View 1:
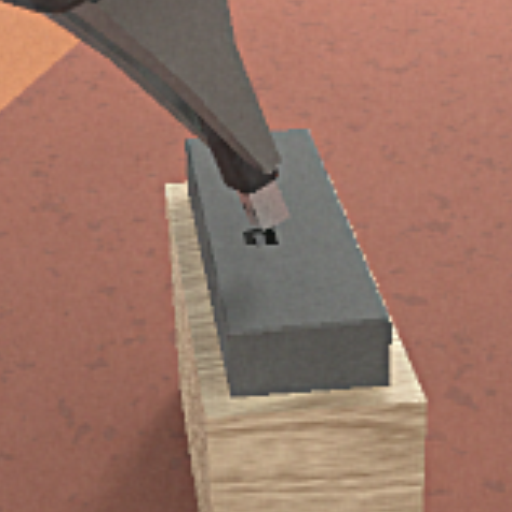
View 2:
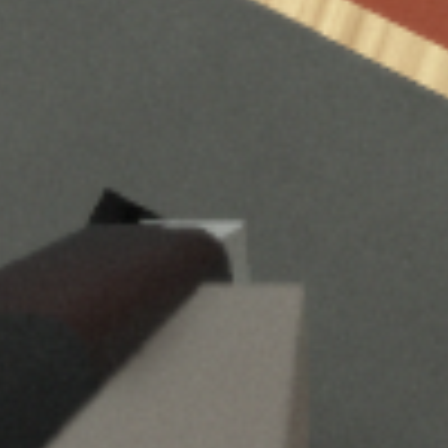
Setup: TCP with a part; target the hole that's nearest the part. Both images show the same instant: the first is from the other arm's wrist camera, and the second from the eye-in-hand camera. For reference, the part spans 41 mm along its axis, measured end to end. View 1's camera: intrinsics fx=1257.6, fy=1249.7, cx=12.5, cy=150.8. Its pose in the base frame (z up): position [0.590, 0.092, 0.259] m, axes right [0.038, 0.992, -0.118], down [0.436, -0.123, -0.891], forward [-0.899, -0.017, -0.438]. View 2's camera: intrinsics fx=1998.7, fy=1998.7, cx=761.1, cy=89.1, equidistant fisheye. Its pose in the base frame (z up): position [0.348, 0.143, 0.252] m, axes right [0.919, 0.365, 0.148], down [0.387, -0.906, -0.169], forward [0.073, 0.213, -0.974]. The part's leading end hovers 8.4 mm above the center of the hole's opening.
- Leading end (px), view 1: (268, 220)
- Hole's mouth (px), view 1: (259, 236)
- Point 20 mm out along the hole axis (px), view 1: (257, 166)
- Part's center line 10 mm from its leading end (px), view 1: (255, 186)
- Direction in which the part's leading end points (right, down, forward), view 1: [0.40, 0.83, 0.38]
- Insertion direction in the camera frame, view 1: [0.12, 0.89, 0.44]
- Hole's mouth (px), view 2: (129, 256)
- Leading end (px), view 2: (197, 270)
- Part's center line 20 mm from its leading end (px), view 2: (113, 324)
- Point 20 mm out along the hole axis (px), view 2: (82, 230)
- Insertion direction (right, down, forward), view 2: [-0.15, 0.17, 0.97]
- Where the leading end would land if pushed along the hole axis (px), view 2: (211, 278)
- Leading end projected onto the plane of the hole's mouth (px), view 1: (269, 249)

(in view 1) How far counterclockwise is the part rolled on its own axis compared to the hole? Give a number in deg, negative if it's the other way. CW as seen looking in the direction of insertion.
27

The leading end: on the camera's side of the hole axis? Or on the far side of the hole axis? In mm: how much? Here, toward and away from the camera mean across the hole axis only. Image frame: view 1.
6.4 mm to the camera's side

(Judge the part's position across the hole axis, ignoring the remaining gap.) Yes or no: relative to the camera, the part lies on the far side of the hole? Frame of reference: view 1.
No

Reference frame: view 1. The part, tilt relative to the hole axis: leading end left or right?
Right

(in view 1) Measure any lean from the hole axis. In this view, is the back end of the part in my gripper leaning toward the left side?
Yes
